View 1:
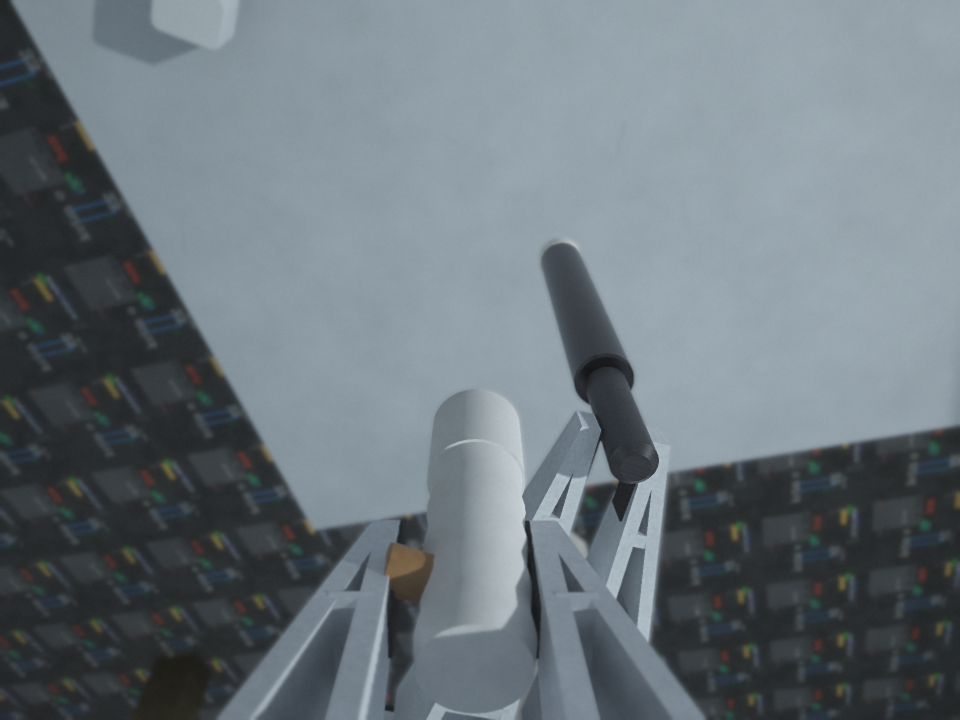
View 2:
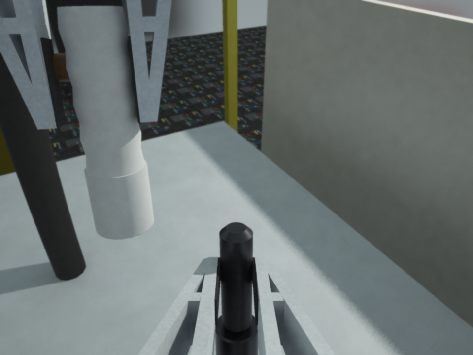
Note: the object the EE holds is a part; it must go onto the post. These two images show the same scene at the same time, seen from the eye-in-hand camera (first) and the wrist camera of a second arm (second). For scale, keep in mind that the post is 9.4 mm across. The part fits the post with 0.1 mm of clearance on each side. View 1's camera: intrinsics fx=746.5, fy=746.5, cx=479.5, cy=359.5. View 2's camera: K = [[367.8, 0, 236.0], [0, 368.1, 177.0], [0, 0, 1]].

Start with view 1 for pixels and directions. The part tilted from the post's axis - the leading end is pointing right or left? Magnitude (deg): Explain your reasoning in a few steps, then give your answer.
Leading end at (476, 426)
50 mm back along its center line: (475, 637)
If it were straight, that would be at (479, 641)
The difference has a component of 3.5 px left
At about 8.42 px/mm, that's 3.5 / 8.42 = 0.4 mm
Its rear end leans asin(0.4 / 50) = 0° that way
Answer: 0°
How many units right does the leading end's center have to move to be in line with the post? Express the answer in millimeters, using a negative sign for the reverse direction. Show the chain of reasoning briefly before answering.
Leading end at (476, 426), post at (635, 468)
Gap along the axis ≈ 0.3 mm
Pushed straight on, it lands at (476, 426)
Its miss has a component of 148.1 px left
Scale that way ≈ 5.52 px/mm
Offset = 148.1 / 5.52 = 26.8 mm
Answer: 26.8
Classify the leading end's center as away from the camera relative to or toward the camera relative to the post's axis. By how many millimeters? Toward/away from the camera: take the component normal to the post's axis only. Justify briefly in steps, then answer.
View 1: leading end at (476, 426), post at (635, 468)
View 2: leading end at (125, 224), post at (236, 227)
Let g be the gap along the axis, d the offset away from view 1's camera, and s the offset to the right in view 1
s ≈ -26.8 mm
In view 1 it looks -15.6 mm out along the axis: 0.58 g + 0.8 d + 0.13 s = -15.6
In view 2 it looks 1.1 mm out along the axis: 0.85 g - 0.47 d + 0.23 s = 1.1
Solving: g = 0.1 mm, d = -15.2 mm
Answer: Toward, 15.2 mm
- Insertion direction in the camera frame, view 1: [-0.01, -0.42, 0.91]
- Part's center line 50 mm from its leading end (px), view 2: (94, 31)
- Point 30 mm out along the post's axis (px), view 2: (235, 120)
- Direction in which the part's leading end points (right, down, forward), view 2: [0.02, 0.92, 0.40]
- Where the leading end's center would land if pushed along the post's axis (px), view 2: (125, 225)
